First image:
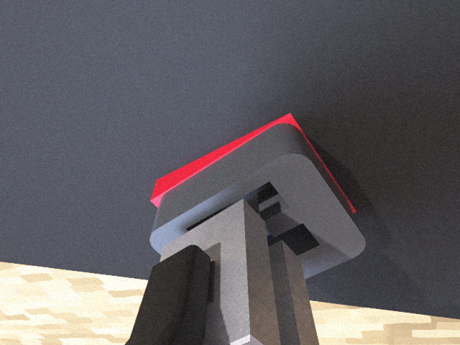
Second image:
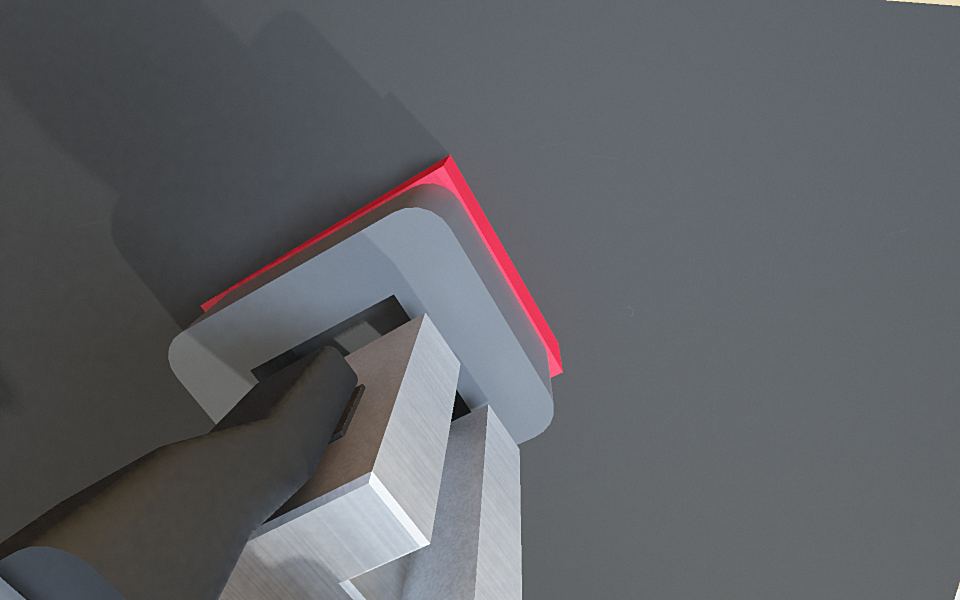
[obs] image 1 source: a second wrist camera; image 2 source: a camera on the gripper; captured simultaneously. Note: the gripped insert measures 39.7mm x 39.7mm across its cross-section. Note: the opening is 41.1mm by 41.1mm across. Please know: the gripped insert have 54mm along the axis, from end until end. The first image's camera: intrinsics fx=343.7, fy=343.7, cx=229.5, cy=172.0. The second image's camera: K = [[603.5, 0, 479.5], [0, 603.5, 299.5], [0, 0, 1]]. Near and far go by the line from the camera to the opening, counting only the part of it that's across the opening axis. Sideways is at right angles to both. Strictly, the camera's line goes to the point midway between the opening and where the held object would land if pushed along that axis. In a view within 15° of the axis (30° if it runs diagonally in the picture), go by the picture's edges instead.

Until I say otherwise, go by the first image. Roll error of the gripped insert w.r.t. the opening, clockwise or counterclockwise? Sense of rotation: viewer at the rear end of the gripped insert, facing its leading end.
counterclockwise

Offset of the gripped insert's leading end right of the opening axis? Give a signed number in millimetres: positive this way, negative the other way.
-9.2

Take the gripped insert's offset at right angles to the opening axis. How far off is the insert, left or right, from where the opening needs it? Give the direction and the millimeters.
9.2 mm left

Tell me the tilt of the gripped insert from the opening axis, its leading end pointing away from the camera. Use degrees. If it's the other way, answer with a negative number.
0
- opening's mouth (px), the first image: (254, 237)
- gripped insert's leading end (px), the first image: (232, 251)
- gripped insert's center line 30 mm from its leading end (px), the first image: (233, 317)
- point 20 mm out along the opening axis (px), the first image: (257, 274)
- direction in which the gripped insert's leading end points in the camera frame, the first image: [0.00, -0.55, 0.84]
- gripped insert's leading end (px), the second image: (401, 419)
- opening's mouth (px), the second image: (368, 401)
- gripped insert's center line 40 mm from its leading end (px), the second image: (360, 552)
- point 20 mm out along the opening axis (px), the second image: (347, 452)
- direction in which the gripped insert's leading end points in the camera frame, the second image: [0.05, -0.38, 0.92]
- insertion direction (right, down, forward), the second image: [0.05, -0.38, 0.92]
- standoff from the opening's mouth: 7.2 mm
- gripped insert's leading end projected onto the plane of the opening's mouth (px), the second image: (406, 402)
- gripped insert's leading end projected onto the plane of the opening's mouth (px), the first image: (232, 238)

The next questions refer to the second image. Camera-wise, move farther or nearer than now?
Farther
